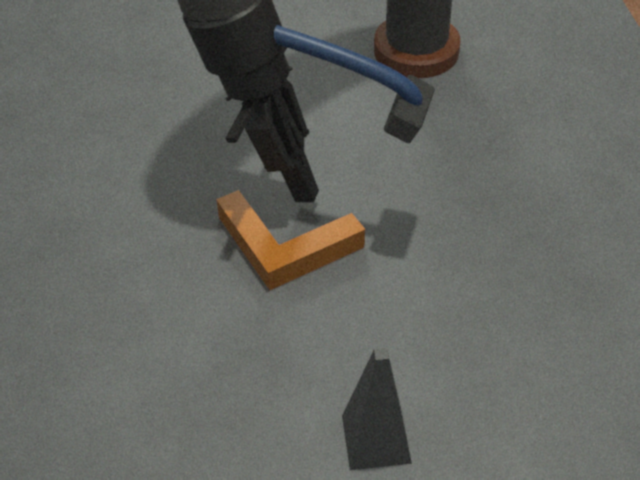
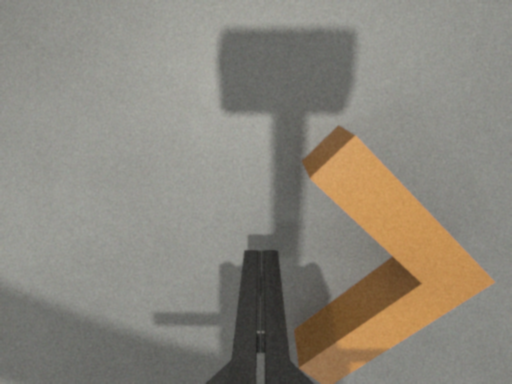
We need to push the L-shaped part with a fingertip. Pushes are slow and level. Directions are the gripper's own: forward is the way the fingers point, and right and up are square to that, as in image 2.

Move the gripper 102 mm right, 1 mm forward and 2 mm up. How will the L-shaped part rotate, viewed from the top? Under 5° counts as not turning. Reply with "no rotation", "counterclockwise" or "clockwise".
clockwise

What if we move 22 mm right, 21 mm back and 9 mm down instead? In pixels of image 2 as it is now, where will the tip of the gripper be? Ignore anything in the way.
[311, 316]

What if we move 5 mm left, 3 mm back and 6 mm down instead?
[251, 276]

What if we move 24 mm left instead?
[210, 262]

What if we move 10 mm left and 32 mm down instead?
[242, 298]
